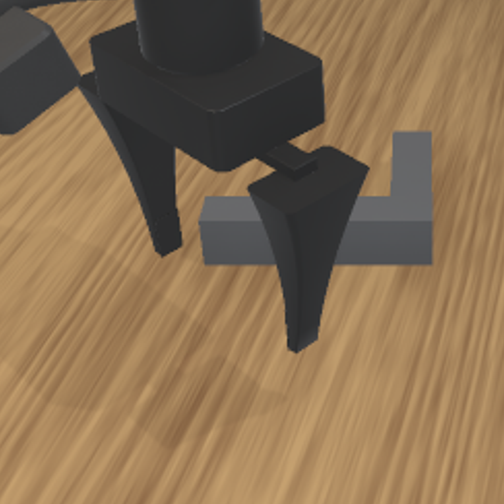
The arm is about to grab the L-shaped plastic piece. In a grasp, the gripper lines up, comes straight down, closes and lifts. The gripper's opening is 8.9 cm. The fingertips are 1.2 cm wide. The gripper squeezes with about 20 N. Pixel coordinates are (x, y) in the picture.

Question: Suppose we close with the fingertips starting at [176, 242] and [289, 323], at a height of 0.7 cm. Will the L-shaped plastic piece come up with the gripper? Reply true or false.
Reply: false
